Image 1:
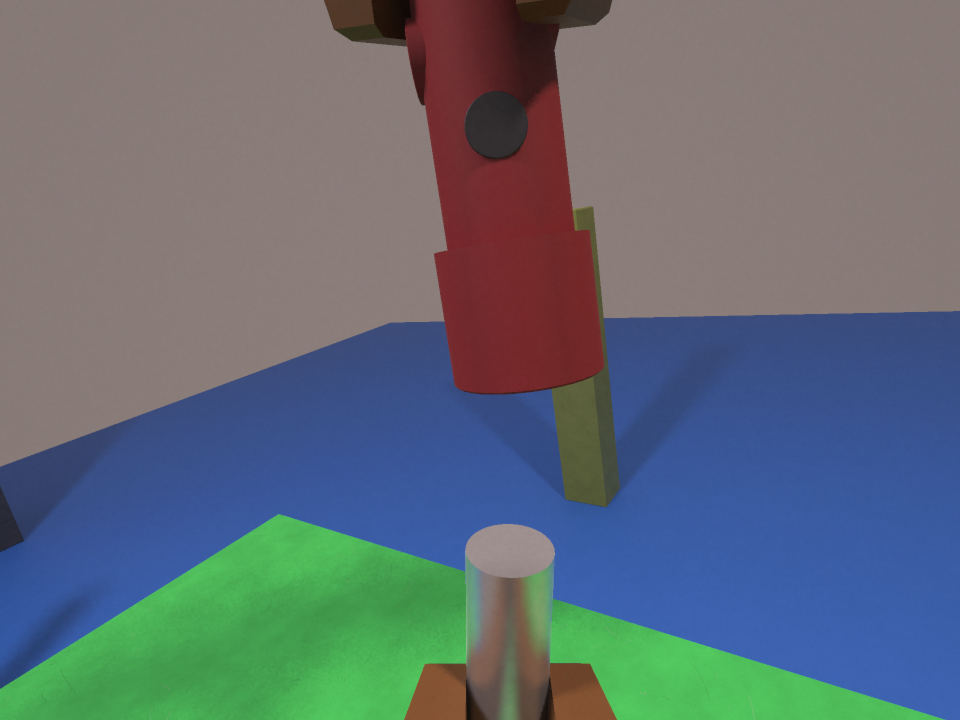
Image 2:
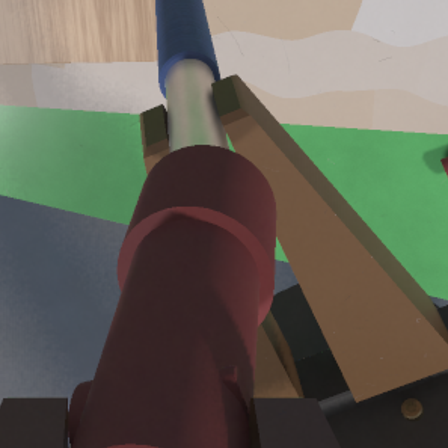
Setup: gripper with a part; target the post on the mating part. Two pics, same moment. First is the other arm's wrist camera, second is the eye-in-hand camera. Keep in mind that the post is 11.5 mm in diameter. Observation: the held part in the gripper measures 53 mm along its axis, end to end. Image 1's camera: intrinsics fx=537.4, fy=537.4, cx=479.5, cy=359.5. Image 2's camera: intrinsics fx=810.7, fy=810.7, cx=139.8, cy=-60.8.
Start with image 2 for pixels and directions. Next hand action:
Tilt the part's rear end 10 degrees to the right and 3 degrees away from the viewer, pivoting on its leading end. Shift the part 9 mm away from the viewer. Then slide it straight on.
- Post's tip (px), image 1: (509, 548)
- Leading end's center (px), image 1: (528, 374)
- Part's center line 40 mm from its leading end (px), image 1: (486, 59)
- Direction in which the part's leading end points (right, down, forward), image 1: [0.15, 0.97, 0.17]
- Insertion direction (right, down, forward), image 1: [0.00, 0.96, 0.27]
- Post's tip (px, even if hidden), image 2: (204, 189)
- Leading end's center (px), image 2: (207, 207)
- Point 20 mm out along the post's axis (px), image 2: (214, 258)
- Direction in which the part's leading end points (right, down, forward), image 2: [0.18, -0.20, 0.96]
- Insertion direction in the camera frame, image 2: [0.00, -0.23, 0.97]
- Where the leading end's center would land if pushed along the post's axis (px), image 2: (198, 141)
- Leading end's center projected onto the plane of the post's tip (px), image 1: (524, 511)
